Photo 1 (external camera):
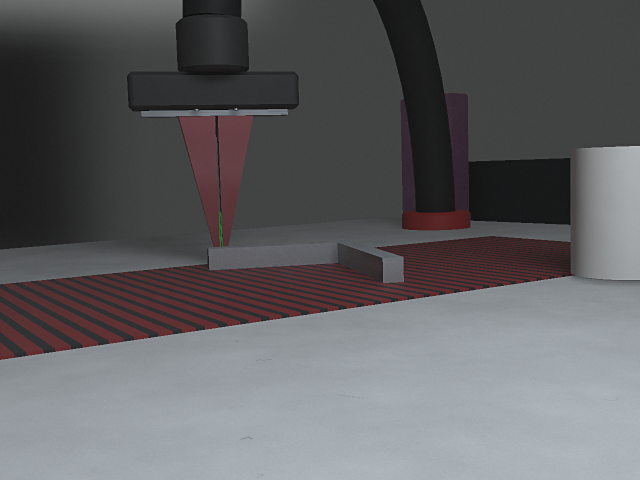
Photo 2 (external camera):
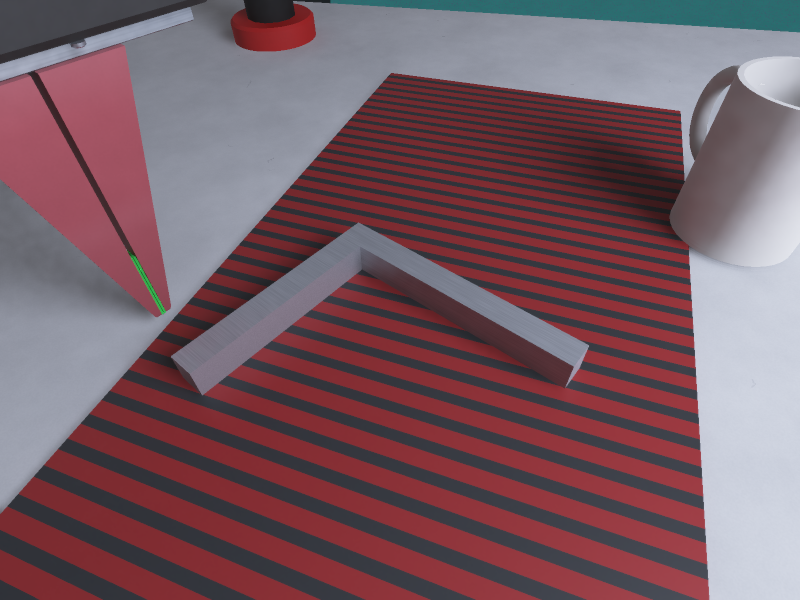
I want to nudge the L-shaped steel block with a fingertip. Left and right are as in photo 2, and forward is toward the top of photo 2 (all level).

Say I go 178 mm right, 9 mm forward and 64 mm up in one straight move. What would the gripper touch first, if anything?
Nothing
